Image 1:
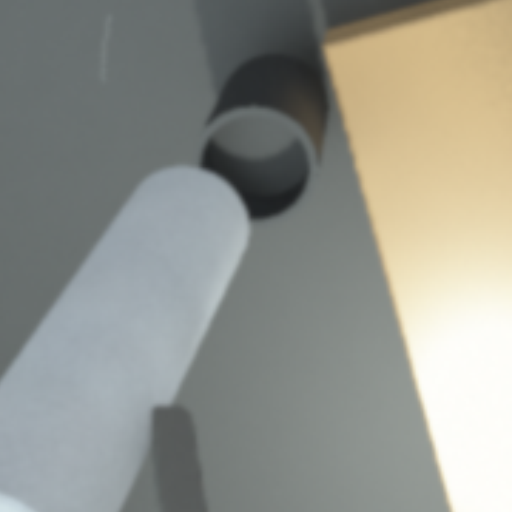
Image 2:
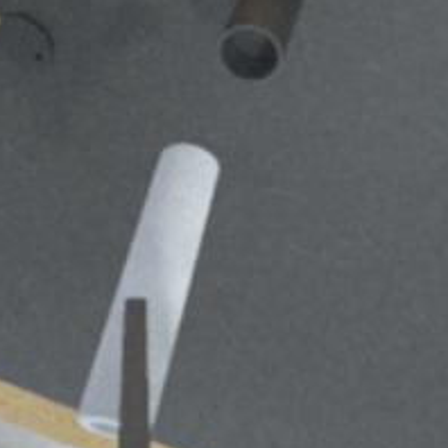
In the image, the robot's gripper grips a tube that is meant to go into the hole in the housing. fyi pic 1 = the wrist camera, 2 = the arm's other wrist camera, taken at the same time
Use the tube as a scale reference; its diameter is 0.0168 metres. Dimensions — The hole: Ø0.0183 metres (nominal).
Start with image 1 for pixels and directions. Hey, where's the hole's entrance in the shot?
(254, 168)
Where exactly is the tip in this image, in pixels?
(187, 224)
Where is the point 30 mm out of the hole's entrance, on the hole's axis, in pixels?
(234, 230)
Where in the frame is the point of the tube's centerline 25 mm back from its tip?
(138, 307)
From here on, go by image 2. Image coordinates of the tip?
(189, 164)
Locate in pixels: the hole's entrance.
(249, 55)
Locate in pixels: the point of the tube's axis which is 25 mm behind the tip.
(167, 238)
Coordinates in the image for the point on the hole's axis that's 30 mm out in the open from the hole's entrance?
(224, 118)
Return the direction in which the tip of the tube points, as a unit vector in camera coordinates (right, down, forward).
[0.25, -0.86, 0.45]
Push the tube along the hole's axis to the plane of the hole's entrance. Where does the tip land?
(230, 66)
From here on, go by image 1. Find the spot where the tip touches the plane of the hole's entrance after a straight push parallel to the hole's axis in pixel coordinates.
(226, 131)
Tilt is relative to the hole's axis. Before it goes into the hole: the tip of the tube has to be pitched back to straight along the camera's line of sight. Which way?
Away from the lens
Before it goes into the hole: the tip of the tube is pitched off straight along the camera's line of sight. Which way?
Toward the lens
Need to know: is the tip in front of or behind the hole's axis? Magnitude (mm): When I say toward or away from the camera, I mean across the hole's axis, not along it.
4 mm in front
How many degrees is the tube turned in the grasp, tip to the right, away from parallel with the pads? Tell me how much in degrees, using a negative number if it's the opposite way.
18.4
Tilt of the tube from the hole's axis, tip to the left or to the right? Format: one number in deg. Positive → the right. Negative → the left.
3.8
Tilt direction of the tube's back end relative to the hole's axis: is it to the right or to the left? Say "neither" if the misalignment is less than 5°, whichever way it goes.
neither
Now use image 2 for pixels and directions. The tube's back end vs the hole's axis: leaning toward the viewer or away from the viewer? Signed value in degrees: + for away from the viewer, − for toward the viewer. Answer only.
3.7
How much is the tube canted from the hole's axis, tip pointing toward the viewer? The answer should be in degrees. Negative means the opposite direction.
3.7
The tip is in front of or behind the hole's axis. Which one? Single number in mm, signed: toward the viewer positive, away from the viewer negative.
-7
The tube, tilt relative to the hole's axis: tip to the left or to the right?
Left
